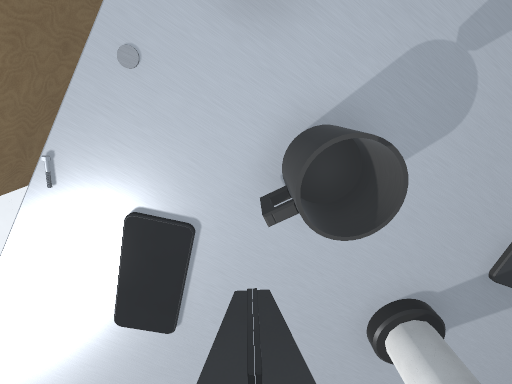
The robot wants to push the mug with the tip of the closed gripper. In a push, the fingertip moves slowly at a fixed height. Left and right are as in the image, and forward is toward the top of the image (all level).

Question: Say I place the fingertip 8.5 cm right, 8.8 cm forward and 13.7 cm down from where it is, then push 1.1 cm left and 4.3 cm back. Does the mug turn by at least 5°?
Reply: No.
